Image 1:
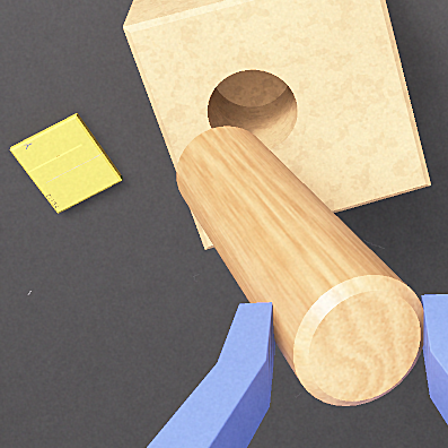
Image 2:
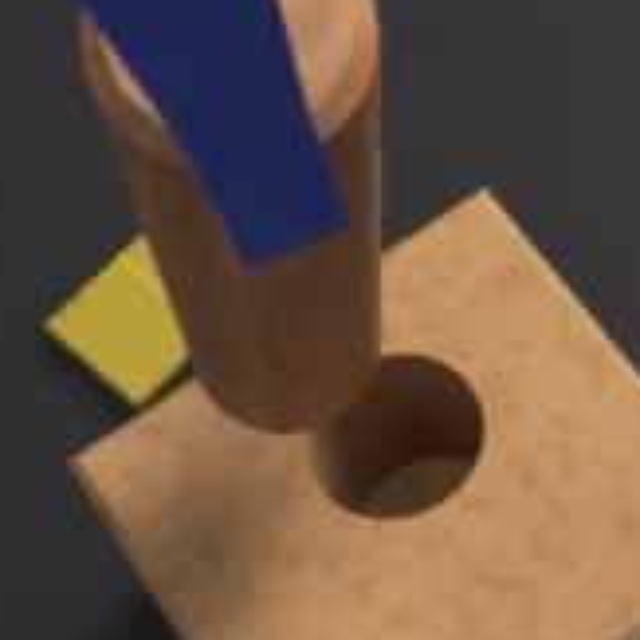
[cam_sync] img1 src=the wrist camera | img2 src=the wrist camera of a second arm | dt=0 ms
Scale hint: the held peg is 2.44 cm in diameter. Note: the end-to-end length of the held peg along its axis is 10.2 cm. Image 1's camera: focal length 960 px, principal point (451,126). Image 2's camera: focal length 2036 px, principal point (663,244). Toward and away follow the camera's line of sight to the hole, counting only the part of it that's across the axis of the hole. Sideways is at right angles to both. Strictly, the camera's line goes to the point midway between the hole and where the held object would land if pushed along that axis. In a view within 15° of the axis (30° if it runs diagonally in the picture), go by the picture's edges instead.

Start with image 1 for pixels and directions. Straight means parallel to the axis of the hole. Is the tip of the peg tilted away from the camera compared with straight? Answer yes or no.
yes
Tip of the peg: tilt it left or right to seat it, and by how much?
Right by 14°
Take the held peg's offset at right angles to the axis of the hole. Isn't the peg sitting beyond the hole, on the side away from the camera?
Yes
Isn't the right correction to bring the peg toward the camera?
Yes
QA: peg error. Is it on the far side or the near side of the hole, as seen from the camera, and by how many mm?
Far side, 9 mm
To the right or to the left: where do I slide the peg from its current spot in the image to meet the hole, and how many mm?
To the right, 8 mm
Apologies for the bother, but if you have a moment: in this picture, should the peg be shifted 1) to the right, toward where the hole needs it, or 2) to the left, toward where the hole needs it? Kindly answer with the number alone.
1
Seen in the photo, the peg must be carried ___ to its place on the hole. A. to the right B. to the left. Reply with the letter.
A
